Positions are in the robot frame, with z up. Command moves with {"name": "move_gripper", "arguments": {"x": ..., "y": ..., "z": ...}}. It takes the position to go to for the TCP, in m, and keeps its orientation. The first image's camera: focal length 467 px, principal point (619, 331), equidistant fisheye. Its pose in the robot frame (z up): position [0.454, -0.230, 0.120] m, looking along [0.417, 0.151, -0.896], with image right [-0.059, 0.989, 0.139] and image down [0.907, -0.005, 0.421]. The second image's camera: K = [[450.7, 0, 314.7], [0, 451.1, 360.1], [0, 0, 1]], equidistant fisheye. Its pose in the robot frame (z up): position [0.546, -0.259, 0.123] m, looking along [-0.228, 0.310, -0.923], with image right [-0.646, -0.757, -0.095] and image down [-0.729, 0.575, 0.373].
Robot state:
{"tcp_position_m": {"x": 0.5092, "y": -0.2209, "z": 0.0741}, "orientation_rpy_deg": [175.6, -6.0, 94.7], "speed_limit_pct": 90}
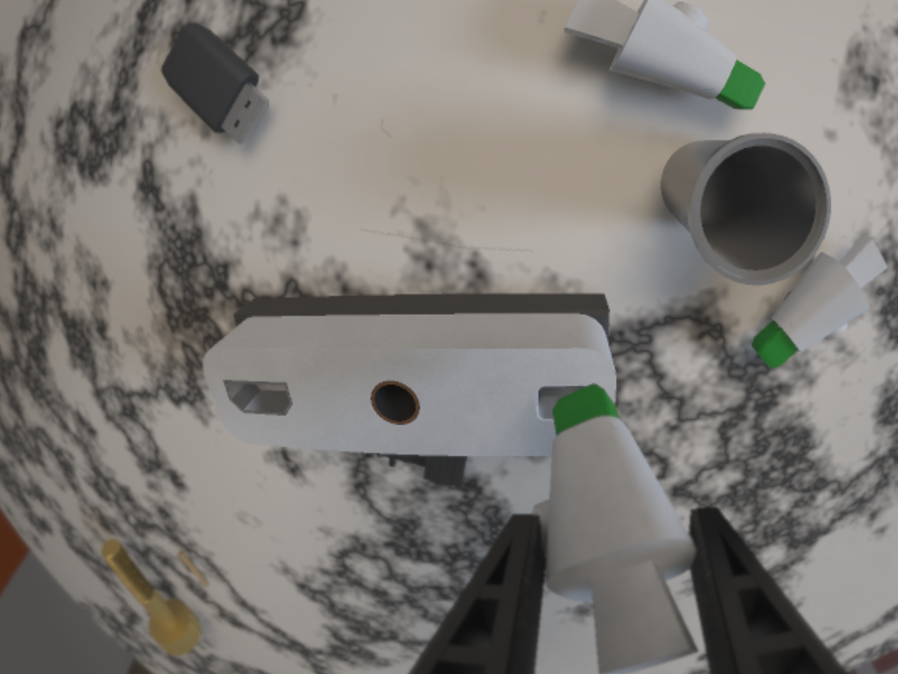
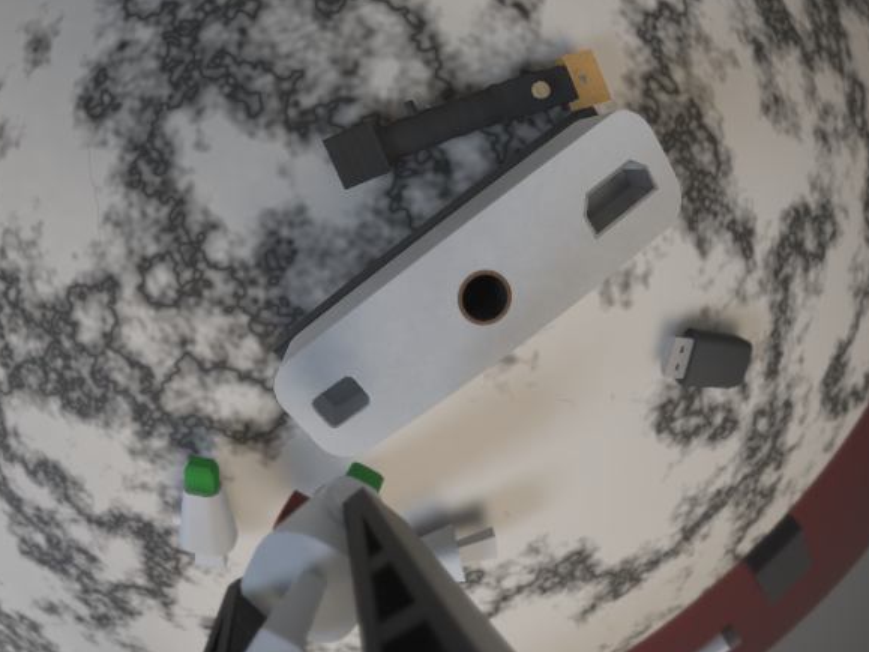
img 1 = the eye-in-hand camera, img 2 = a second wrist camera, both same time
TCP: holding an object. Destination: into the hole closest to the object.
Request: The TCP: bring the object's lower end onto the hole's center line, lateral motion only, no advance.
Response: {"name": "move_gripper", "arguments": {"x": 0.5204, "y": -0.2237, "z": 0.0741}}
